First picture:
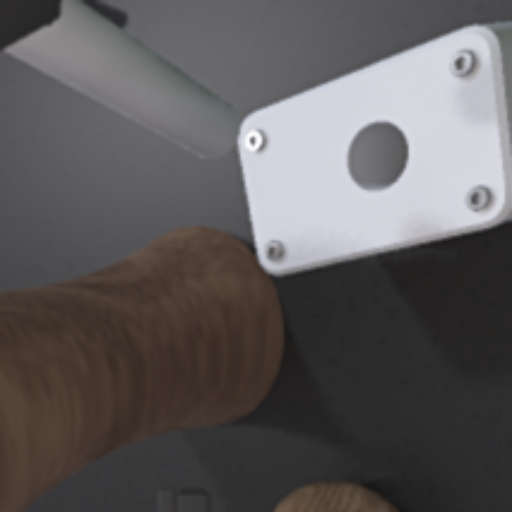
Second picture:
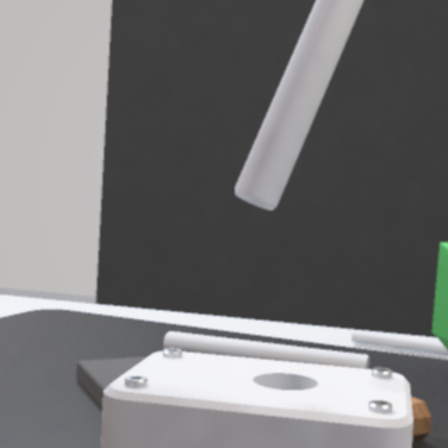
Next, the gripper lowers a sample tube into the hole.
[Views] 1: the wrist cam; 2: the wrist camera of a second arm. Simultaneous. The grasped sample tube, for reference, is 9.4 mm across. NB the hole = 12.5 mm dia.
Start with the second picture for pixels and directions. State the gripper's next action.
Tilt the sample tube's rear end 20° to the left and 11° toward the viewer, pivoting on its leading end. Shift the sample tube 8.2 mm to the right and 12.4 mm toward the viewer. Then push it straight in.
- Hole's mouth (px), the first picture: (377, 156)
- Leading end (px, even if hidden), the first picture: (217, 132)
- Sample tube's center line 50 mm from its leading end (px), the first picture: (80, 48)
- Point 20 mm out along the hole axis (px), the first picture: (318, 170)
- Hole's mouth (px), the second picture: (285, 381)
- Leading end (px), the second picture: (253, 201)
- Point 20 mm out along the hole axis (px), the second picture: (291, 275)
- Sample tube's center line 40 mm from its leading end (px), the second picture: (326, 31)
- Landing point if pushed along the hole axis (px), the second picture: (245, 362)
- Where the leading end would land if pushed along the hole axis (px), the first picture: (321, 113)
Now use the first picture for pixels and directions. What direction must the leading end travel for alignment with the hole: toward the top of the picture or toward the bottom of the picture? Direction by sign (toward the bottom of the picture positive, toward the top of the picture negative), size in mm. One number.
9.8
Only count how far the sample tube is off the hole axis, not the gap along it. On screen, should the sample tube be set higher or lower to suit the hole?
lower
